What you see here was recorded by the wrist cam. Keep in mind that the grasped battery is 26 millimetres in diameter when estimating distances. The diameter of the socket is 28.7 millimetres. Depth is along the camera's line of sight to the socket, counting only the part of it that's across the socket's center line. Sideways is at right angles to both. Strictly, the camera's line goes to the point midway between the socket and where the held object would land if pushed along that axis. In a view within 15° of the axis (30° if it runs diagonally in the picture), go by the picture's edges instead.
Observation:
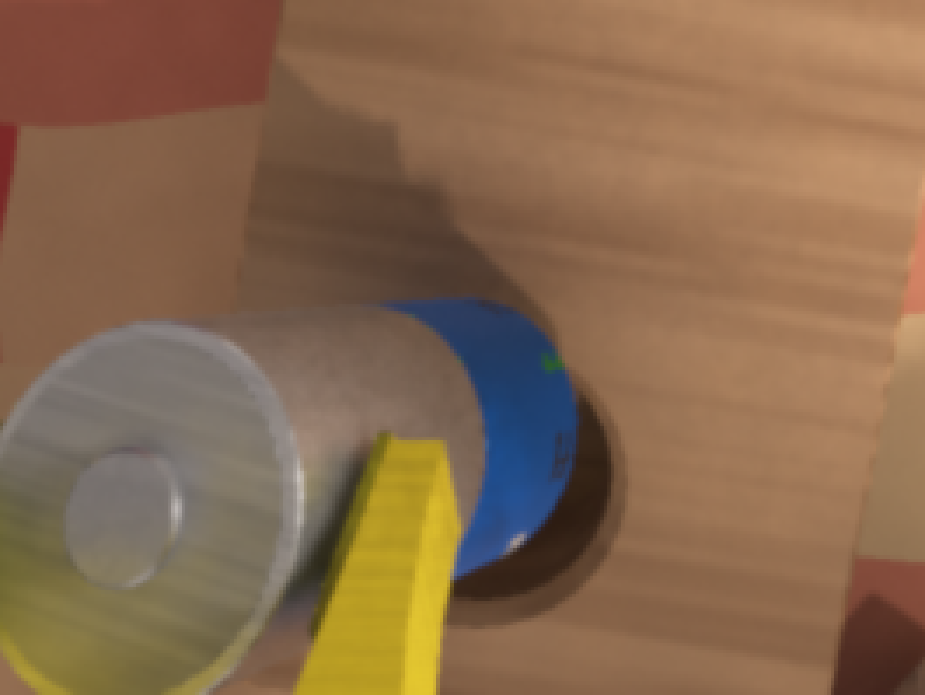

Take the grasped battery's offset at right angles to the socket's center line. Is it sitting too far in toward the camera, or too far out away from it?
Too far in toward the camera
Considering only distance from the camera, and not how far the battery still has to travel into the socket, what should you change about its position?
Move it farther from the camera
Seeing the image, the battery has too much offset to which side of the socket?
The left
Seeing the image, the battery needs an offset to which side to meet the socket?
The right
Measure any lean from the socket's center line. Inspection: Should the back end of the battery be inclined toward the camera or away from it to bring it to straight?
The back end should be inclined 11° away from the camera.
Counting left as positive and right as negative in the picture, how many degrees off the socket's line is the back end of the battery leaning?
20°
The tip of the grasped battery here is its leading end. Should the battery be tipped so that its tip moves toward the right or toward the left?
Its tip should move toward the left.
